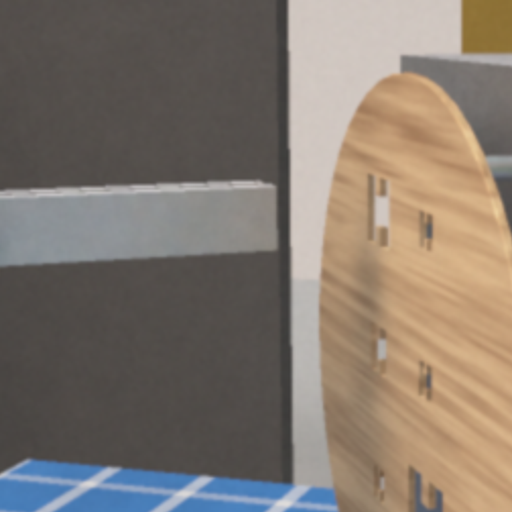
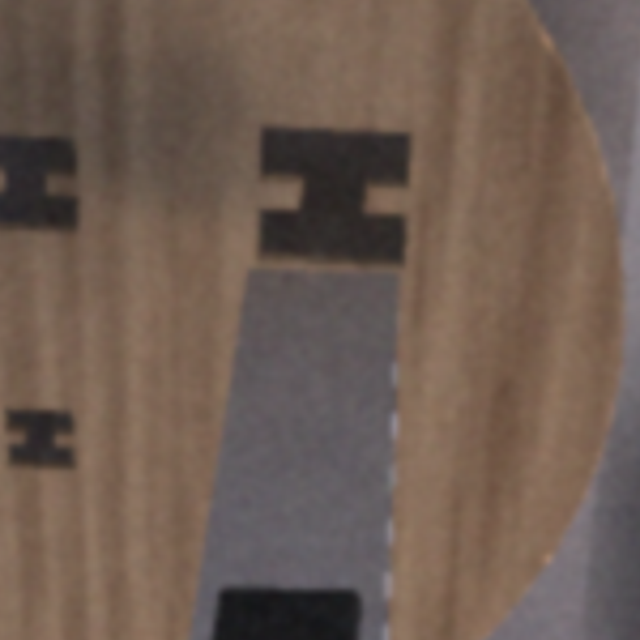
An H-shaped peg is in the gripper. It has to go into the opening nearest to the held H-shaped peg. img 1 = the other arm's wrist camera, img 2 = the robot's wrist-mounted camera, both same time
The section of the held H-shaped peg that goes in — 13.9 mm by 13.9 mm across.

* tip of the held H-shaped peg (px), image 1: (267,214)
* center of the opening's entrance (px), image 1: (378,211)
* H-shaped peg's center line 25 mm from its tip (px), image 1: (155,220)
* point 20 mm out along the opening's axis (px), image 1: (292,215)
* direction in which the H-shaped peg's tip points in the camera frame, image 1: [0.93, -0.05, 0.36]
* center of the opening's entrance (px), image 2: (332,198)
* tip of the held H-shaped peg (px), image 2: (323,333)
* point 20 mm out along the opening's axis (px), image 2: (322,295)
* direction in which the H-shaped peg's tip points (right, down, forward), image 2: [0.01, -0.55, 0.84]
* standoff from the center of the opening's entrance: 25.8 mm
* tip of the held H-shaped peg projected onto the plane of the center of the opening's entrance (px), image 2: (336,204)
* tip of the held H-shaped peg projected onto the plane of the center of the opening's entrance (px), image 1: (379,209)

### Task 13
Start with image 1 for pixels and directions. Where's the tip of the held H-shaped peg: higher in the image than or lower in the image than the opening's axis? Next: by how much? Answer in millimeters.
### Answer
higher, 0.3 mm

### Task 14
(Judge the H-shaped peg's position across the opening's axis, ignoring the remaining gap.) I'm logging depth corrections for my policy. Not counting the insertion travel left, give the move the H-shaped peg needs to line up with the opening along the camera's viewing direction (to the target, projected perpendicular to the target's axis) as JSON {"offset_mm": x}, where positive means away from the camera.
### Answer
{"offset_mm": 0.8}

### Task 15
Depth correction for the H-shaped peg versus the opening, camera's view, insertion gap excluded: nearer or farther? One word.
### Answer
farther

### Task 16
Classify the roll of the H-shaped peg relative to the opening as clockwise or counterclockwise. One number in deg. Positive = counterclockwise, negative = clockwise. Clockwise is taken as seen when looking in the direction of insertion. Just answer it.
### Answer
1

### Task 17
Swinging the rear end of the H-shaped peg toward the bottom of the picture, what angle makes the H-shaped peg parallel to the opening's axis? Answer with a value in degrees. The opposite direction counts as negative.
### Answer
0

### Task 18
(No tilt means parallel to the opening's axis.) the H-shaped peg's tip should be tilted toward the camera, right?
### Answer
yes

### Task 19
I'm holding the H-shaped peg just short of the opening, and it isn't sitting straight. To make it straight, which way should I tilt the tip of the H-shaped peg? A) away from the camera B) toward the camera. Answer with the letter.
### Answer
B
